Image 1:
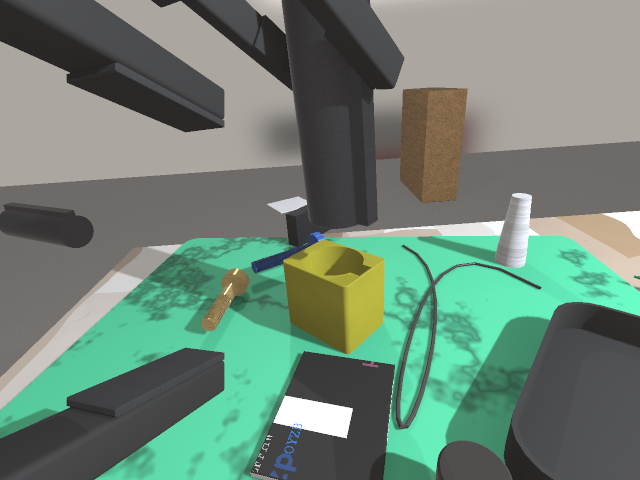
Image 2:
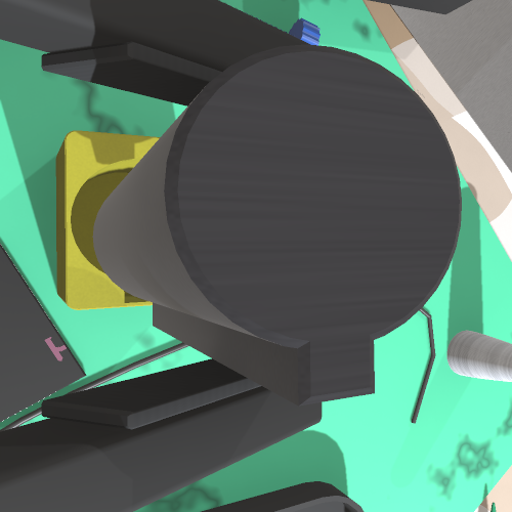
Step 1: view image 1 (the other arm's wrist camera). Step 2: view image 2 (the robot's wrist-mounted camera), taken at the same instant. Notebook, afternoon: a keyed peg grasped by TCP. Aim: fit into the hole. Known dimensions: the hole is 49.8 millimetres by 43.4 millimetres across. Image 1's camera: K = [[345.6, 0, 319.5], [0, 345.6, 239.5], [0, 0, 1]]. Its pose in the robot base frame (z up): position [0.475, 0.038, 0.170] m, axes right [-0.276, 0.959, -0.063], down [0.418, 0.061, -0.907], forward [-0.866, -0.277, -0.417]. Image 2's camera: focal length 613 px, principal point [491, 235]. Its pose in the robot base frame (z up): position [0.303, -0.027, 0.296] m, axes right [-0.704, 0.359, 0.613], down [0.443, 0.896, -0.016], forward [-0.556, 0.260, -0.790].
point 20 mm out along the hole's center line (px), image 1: [331, 234]
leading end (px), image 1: [339, 217]
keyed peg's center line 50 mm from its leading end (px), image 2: [205, 228]
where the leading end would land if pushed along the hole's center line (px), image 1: [341, 261]
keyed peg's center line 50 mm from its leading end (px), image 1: [332, 139]
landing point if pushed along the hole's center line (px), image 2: [152, 238]
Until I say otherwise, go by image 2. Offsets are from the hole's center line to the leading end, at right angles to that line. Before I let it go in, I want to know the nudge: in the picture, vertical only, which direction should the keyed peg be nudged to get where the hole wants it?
Up
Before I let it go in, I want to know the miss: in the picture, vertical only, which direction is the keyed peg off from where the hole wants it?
Down
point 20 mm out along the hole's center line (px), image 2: [156, 218]
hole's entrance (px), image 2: [146, 220]
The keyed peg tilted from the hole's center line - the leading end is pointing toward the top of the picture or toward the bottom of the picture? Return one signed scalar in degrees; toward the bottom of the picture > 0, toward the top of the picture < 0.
1
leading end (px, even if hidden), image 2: [171, 236]
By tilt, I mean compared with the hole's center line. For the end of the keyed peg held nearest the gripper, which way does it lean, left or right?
left
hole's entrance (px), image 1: [333, 259]
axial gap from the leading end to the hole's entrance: 33.1 mm
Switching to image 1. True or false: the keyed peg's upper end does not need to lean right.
false
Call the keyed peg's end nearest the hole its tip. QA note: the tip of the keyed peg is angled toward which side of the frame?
Right
